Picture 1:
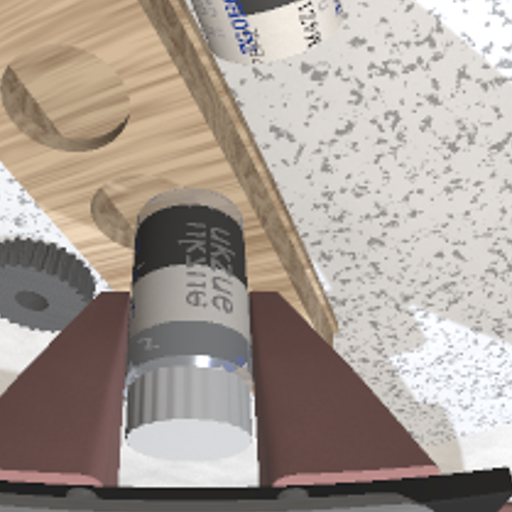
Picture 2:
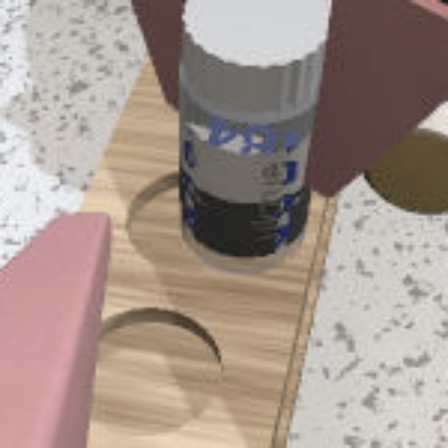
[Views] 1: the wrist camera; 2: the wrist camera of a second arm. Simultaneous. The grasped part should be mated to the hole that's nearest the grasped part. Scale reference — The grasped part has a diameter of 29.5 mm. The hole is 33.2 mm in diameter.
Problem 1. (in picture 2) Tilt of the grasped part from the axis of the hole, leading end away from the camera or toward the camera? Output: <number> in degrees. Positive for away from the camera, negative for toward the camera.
4
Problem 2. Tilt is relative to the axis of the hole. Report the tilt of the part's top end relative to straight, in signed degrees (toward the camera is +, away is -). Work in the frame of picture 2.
+4°
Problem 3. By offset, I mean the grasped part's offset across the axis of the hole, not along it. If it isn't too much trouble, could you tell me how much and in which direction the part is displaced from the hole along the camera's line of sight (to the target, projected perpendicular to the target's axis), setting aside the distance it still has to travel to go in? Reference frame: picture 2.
6.2 mm toward the camera
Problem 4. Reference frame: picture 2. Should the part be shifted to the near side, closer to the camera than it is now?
No
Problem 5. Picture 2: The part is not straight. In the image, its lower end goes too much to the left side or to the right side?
left
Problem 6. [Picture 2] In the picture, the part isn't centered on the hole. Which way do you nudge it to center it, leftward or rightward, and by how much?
Leftward, 11.4 mm
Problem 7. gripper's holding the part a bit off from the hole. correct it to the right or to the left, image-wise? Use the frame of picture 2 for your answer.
to the left
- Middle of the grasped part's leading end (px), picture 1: (189, 219)
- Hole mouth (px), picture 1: (146, 216)
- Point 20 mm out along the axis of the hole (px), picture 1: (135, 271)
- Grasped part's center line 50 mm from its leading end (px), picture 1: (189, 382)
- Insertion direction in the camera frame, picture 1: [0.09, -0.79, 0.60]
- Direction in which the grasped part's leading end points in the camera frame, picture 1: [-0.01, -0.80, 0.60]
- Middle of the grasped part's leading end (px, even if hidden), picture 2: (243, 226)
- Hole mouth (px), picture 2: (194, 218)
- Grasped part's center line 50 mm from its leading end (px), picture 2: (253, 72)
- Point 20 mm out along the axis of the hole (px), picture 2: (188, 159)
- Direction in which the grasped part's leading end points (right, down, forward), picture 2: [-0.08, 0.65, 0.76]
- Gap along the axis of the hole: 2.6 mm
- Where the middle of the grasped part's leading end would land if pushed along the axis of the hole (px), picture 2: (243, 234)
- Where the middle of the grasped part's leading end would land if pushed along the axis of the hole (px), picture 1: (190, 213)
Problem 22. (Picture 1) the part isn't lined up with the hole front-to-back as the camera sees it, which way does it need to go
back, away from the camera
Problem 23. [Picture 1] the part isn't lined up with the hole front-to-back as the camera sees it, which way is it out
forward, toward the camera
